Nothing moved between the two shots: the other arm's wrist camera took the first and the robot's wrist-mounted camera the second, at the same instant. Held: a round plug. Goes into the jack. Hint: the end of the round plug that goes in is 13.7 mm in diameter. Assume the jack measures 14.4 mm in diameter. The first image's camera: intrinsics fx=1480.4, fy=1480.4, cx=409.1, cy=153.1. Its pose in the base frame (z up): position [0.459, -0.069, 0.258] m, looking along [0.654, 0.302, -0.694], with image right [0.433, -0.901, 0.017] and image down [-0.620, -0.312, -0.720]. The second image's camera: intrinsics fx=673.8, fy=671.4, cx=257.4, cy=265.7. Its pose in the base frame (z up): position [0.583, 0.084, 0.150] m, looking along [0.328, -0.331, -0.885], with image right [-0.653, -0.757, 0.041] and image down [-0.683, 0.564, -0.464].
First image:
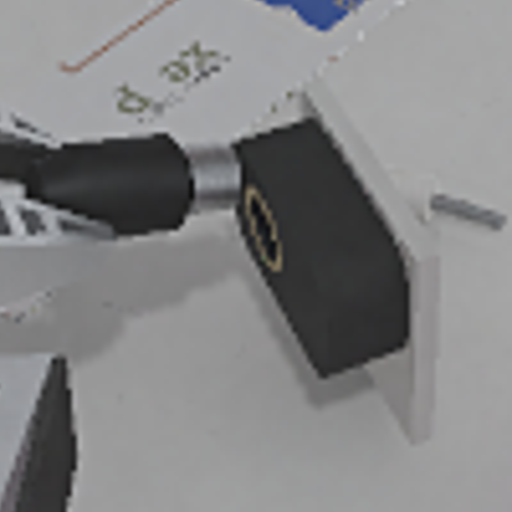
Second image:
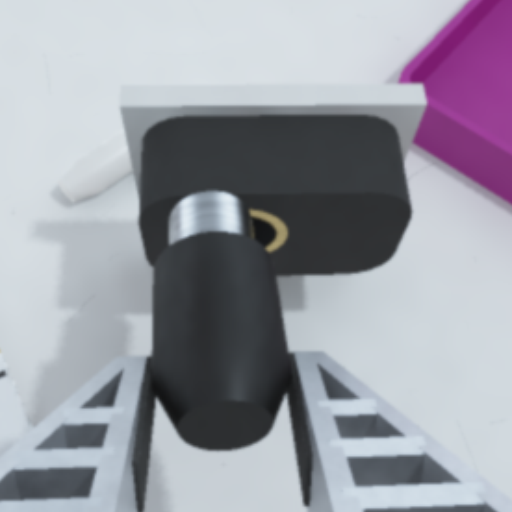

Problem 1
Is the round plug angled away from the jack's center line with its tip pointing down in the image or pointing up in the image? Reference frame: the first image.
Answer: Down

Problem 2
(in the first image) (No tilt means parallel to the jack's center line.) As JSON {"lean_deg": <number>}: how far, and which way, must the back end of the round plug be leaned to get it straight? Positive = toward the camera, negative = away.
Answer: {"lean_deg": -13.9}

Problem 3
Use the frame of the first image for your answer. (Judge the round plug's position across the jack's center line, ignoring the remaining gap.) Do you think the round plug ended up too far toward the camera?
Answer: Yes
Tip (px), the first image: (235, 173)
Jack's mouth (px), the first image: (263, 229)
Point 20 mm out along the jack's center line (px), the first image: (168, 261)
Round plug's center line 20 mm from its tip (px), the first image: (139, 185)
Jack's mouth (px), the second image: (238, 235)
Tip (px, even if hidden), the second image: (210, 215)
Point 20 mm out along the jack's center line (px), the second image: (242, 335)
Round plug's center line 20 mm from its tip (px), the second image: (216, 305)
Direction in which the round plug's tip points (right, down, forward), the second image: [-0.10, -0.72, 0.69]
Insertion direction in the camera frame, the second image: [-0.04, -0.89, 0.46]
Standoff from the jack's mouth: 3 mm
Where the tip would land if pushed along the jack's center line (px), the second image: (209, 199)
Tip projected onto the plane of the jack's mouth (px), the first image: (250, 168)

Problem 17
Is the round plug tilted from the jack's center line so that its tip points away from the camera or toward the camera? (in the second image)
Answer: Away

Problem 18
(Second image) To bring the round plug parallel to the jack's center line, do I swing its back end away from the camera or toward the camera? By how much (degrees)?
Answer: 16.4° away
